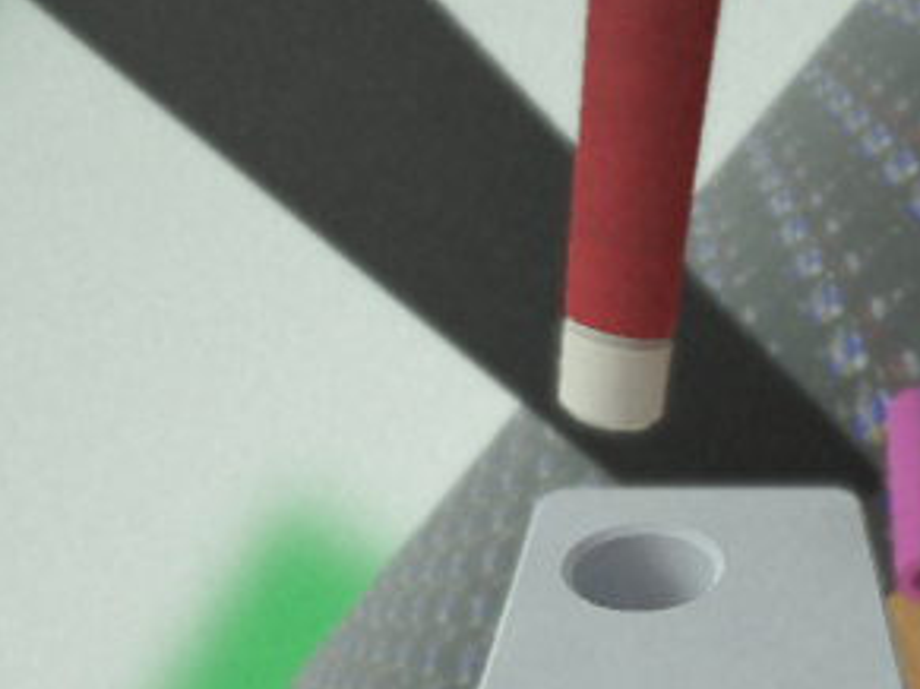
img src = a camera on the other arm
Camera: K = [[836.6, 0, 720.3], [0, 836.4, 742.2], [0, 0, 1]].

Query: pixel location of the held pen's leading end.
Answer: (609, 413)

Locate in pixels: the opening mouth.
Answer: (643, 564)

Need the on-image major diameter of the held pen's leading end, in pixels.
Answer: 82 px

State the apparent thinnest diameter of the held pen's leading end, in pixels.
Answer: 29 px

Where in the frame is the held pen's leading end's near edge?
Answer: (611, 429)

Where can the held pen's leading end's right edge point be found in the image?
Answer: (650, 420)

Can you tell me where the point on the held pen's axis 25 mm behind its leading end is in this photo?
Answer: (642, 111)

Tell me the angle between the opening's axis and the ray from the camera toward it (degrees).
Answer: 58°

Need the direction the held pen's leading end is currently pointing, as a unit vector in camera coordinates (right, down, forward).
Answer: [-0.19, 0.75, 0.63]

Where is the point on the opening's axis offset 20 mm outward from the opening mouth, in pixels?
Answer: (630, 398)

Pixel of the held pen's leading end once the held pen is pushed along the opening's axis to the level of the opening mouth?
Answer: (625, 579)

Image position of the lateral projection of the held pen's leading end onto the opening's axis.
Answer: (630, 400)

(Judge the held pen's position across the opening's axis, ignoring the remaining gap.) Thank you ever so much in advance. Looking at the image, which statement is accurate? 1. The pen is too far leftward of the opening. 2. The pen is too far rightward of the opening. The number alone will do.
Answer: 1

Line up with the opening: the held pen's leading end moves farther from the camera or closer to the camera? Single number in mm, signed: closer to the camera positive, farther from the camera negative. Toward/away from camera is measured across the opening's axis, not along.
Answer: -3.0

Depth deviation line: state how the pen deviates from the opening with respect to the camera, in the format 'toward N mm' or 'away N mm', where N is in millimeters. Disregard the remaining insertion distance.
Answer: toward 3.0 mm

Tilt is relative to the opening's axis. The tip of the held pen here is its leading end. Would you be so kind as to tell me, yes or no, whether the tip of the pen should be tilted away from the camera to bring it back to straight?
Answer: Yes

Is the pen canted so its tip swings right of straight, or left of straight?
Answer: Left
